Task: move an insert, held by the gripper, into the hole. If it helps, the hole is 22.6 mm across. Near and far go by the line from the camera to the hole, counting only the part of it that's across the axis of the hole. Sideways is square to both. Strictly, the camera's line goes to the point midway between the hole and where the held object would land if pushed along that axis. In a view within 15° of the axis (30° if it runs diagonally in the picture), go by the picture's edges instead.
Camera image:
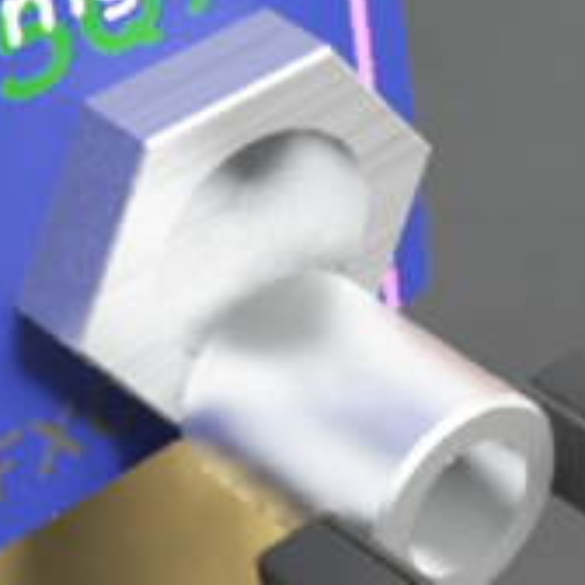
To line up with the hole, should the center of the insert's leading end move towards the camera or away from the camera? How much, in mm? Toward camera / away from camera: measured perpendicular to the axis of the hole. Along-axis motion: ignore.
Towards, 11.7 mm
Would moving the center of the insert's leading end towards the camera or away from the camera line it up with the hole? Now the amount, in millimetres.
Towards, 11.7 mm
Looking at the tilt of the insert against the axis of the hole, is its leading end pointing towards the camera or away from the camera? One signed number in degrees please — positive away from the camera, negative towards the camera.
0
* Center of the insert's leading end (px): (277, 375)
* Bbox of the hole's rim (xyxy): [153, 129, 366, 362]
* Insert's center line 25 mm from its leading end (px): (459, 501)
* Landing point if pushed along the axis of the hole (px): (275, 373)
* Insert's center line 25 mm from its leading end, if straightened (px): (457, 502)
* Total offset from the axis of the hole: 14.4 mm
